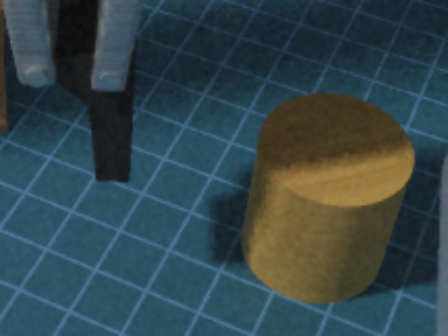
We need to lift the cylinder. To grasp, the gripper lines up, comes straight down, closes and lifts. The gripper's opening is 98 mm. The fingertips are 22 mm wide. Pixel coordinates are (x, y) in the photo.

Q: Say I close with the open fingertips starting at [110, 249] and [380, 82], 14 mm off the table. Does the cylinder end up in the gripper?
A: No
